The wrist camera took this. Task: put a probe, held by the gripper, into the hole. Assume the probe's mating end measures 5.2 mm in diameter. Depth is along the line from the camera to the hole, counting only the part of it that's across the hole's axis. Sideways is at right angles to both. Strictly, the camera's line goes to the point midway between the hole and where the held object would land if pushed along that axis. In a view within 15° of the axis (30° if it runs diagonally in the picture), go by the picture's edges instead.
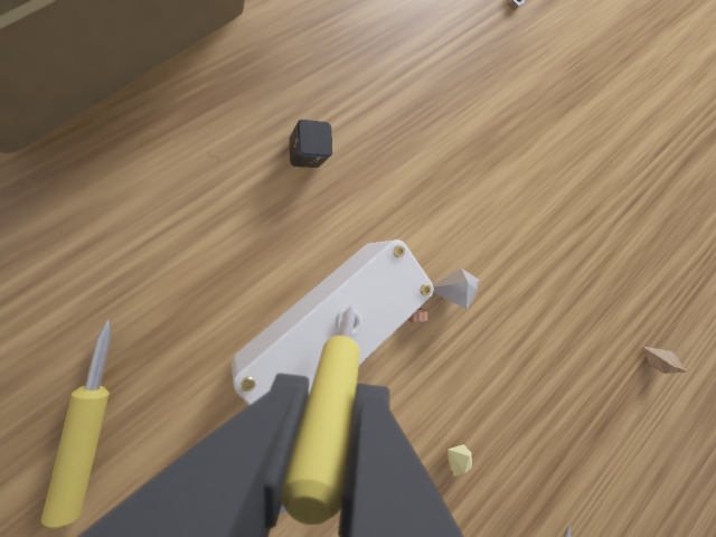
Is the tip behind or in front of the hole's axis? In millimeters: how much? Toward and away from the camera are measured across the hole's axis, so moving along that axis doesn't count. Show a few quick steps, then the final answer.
Tip at (350, 306), hole at (350, 323)
Gap along the axis ≈ 8.0 mm
Pushed straight in, it lands at (344, 304)
Its miss has a component of 13.0 px toward the viewer
Scale that way ≈ 2.12 px/mm
Offset = 13.0 / 2.12 = 6.1 mm
Answer: 6.1 mm in front
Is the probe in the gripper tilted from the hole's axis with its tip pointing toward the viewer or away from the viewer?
Away
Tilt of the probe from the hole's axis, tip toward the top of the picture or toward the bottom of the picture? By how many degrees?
30° up
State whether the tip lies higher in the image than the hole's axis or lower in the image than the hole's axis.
Higher
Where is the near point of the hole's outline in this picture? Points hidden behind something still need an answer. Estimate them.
(343, 320)
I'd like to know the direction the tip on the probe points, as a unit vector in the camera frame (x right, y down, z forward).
[0.08, -0.39, 0.92]
